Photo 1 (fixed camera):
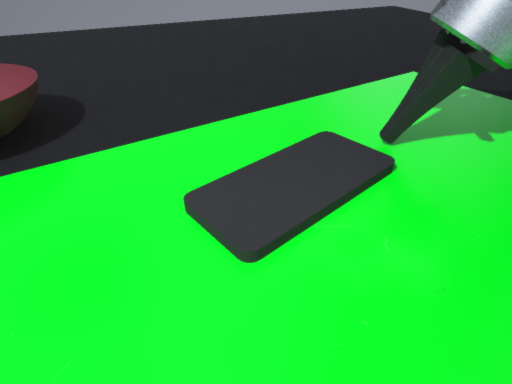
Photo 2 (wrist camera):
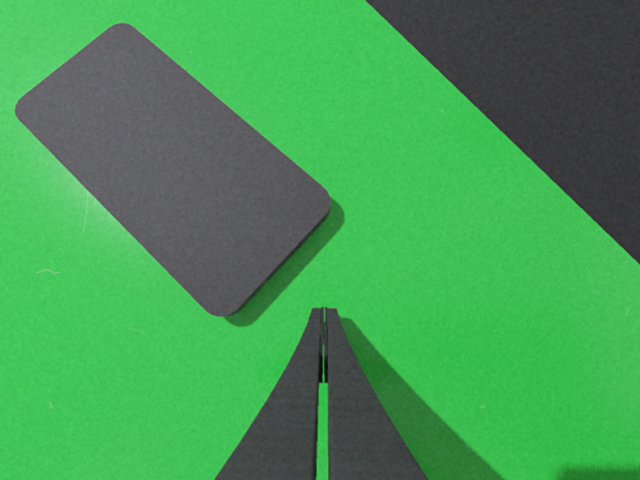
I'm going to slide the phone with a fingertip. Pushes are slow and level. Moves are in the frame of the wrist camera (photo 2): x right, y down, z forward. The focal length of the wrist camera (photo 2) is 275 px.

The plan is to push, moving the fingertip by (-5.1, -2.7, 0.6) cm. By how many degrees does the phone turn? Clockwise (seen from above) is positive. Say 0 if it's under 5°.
8

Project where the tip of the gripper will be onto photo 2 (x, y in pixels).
(210, 253)

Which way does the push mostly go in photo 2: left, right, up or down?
left

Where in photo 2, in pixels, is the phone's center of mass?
(170, 156)
